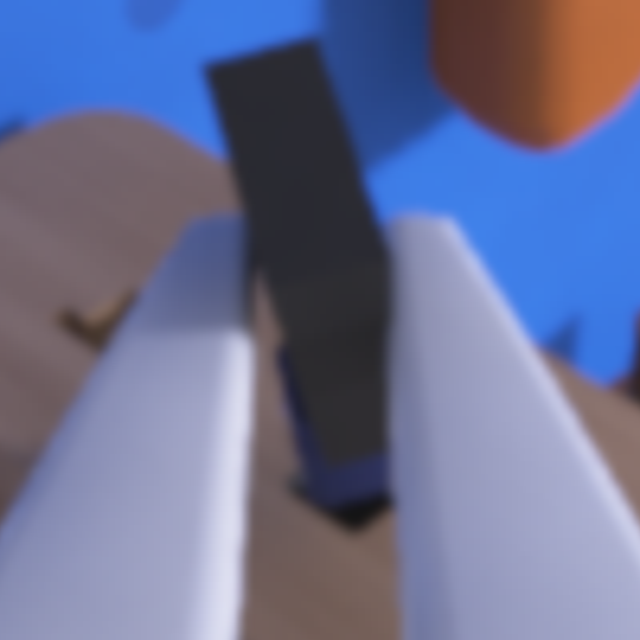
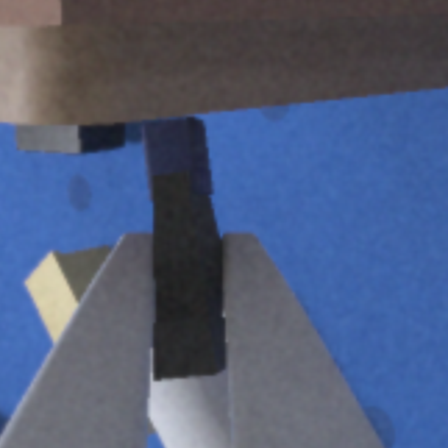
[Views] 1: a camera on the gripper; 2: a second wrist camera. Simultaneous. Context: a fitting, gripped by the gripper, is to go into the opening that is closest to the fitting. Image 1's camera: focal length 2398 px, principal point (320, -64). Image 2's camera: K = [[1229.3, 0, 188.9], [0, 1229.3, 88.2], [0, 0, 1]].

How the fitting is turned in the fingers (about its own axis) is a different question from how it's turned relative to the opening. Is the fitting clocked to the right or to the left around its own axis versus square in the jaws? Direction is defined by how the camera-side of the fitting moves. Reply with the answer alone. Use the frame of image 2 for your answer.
Left
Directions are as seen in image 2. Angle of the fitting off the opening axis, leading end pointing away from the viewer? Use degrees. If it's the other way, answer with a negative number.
11
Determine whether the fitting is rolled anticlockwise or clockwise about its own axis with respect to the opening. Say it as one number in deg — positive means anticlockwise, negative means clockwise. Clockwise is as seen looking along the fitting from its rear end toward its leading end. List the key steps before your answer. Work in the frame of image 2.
Across its leading end, its midline runs from (146, 126) to (199, 118)
Matched to the opening, that would run from (154, 126) to (192, 117)
So it's rolled about 33° clockwise
So: -33
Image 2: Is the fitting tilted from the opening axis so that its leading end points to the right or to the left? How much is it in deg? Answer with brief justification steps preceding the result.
Leading end at (172, 122)
30 mm back along its center line: (202, 357)
If it were straight, that would be at (177, 351)
The difference has a component of 24.3 px to the right
At about 7.81 px/mm, that's 24.3 / 7.81 = 3.1 mm
Its rear end leans asin(3.1 / 30) = 6° that way, so its leading end points to the left
So: Left, 6°
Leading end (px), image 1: (350, 457)
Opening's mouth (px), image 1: (353, 483)
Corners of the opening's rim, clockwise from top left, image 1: (276, 484), (352, 430), (430, 481), (354, 539)
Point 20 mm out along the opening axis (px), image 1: (349, 261)
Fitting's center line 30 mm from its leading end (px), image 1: (293, 167)
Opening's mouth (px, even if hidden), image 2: (171, 102)
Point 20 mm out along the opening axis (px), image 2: (174, 256)
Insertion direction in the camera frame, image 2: [-0.02, -1.00, -0.07]
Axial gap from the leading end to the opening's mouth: 2.5 mm
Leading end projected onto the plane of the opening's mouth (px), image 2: (172, 102)
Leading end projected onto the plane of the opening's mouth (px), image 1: (350, 483)
